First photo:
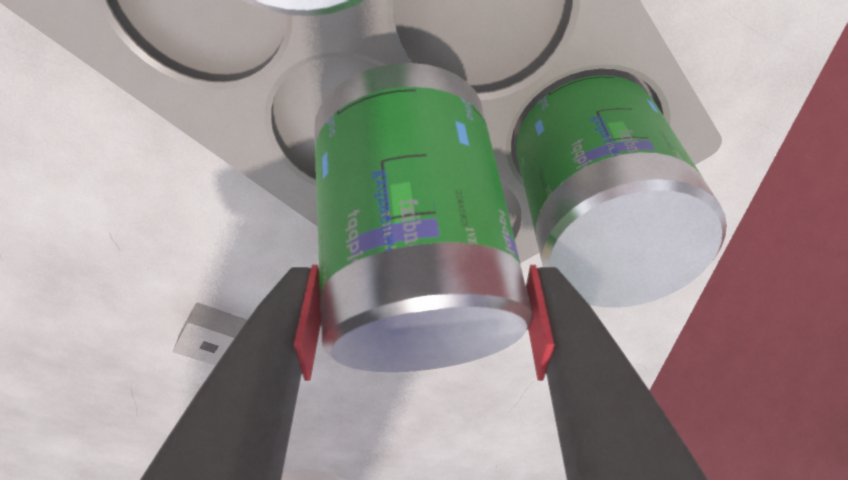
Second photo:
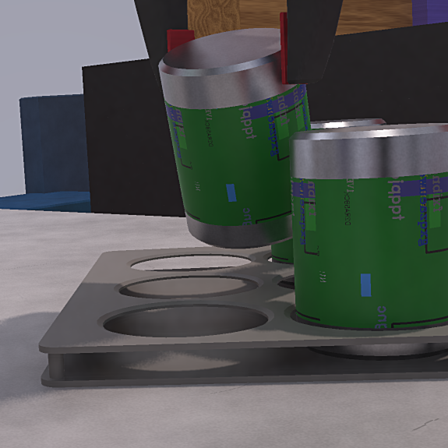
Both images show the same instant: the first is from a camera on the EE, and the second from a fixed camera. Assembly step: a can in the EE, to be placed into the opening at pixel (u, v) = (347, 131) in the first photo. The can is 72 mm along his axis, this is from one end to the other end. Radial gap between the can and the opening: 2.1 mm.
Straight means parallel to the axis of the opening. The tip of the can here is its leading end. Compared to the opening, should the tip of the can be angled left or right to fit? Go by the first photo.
Right.
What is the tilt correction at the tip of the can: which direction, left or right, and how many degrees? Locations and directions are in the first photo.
Right, 10°
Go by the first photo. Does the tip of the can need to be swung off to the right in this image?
Yes.
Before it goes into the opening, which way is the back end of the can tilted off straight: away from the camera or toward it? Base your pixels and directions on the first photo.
The back end is tilted 16° away from the camera.
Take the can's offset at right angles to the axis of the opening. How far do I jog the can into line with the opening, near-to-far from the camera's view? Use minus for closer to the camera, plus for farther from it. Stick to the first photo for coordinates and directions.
+21.7 mm
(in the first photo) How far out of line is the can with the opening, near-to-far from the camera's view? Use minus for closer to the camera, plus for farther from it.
-21.7 mm
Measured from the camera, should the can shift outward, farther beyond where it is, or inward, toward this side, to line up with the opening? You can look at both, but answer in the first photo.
Outward
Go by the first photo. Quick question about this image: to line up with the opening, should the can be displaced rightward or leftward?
It should be displaced leftward.
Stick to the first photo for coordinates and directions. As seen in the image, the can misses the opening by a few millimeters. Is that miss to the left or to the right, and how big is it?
To the right, 17.3 mm
